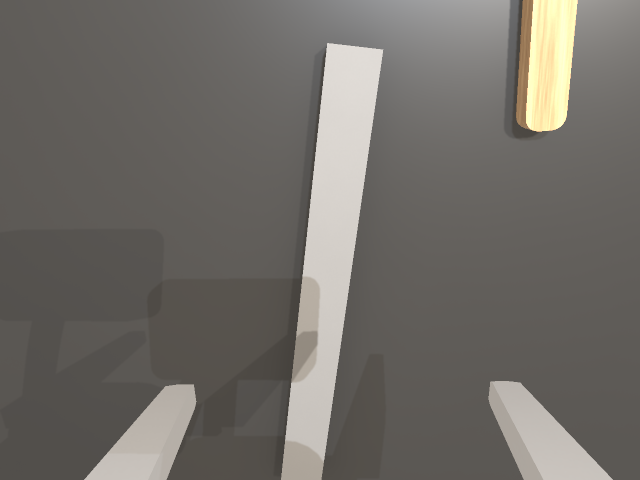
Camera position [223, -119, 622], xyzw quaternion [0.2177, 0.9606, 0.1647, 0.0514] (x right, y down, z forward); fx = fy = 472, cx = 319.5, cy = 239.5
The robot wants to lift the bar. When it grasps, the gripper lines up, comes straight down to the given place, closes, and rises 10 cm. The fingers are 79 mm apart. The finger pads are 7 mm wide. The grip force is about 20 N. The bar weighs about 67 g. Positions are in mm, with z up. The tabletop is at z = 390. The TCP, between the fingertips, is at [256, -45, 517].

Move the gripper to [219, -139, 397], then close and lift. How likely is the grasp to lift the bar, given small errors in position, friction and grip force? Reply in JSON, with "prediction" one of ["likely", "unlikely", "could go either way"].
{"prediction": "unlikely"}

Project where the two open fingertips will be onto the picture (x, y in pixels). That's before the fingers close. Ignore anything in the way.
[232, 26] and [413, 19]

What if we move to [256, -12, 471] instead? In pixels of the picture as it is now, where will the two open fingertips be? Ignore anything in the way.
[271, 380] and [480, 378]

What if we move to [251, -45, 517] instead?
[209, 387] and [506, 384]

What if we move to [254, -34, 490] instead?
[239, 365] and [481, 362]
